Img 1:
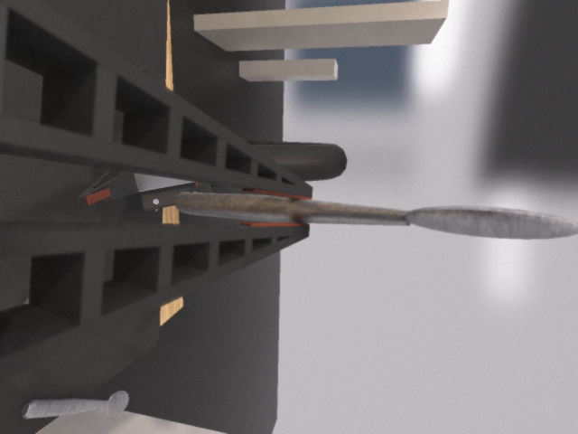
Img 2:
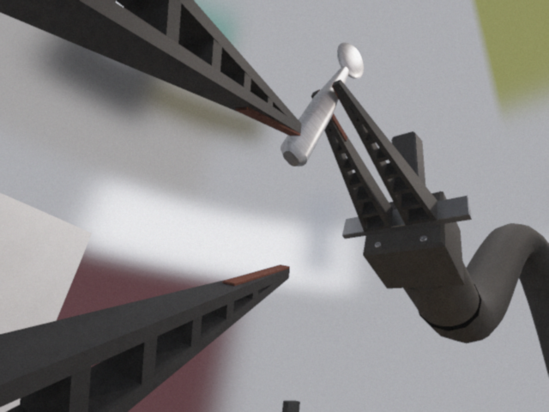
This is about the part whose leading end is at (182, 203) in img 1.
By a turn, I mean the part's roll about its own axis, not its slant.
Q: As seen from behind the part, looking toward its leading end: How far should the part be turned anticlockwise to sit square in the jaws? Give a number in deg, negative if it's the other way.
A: +12
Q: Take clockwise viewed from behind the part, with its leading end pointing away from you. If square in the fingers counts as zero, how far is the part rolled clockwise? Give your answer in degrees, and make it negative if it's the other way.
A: +12
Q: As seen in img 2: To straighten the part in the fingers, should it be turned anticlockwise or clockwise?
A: Clockwise
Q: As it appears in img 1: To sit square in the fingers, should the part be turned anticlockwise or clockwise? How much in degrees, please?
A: 12 deg anticlockwise
